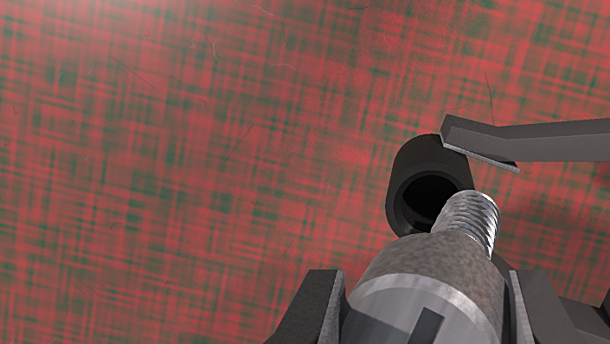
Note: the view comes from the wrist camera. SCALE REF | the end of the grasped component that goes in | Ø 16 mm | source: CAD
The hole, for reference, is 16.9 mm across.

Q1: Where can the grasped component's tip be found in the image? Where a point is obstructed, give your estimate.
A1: (472, 215)
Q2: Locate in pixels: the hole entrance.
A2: (431, 207)
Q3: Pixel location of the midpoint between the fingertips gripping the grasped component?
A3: (426, 304)
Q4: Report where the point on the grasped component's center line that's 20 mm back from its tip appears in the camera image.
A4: (456, 255)
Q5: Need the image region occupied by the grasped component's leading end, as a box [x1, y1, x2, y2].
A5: [445, 190, 499, 240]
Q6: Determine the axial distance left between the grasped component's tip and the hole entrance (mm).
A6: 4
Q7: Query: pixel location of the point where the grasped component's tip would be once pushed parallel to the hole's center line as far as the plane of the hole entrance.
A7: (471, 209)
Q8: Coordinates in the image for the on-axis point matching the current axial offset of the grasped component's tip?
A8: (431, 213)
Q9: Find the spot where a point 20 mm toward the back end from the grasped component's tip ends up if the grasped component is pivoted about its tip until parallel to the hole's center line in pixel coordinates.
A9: (479, 250)
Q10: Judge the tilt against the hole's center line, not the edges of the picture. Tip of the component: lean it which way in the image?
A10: Left
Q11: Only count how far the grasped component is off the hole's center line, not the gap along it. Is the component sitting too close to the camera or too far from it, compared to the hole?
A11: Too far
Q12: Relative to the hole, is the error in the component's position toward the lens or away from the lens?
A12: Away from the lens
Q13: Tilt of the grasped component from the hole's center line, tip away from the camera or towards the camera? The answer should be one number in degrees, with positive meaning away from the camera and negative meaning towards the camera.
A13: -2.9
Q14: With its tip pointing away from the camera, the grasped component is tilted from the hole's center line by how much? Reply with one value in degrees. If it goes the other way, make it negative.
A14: -2.9
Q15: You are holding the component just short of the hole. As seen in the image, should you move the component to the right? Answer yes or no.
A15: No
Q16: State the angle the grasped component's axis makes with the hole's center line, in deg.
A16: 16.0
